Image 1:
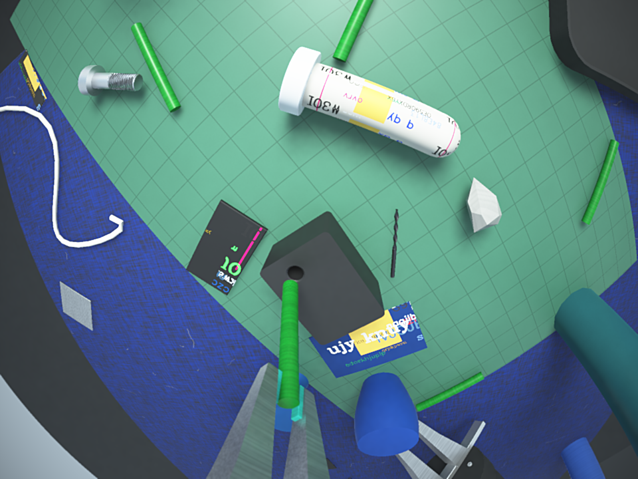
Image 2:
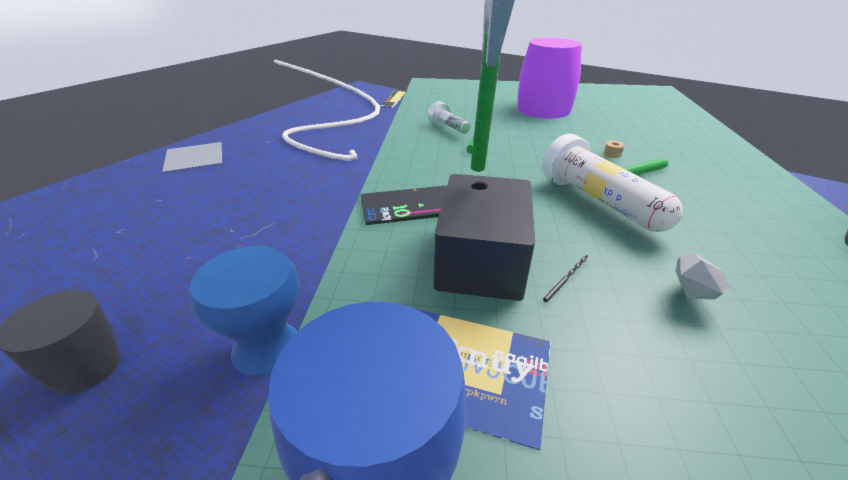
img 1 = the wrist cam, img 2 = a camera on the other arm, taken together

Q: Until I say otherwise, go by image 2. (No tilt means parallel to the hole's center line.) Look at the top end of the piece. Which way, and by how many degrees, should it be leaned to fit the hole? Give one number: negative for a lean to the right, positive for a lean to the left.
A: +2°
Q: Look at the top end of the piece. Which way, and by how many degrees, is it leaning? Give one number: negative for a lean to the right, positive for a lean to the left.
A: -2°
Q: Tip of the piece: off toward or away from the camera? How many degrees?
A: Away, 9°
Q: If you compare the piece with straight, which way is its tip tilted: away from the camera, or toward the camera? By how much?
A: Away from the camera, 9 degrees
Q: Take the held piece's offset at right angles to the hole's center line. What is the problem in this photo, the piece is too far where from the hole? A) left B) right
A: A
